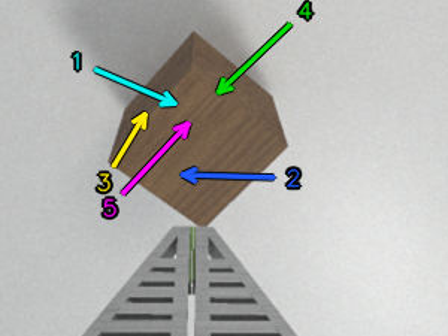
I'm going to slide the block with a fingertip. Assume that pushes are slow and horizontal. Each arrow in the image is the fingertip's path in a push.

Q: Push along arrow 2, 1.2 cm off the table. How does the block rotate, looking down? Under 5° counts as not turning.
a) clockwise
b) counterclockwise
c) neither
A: a
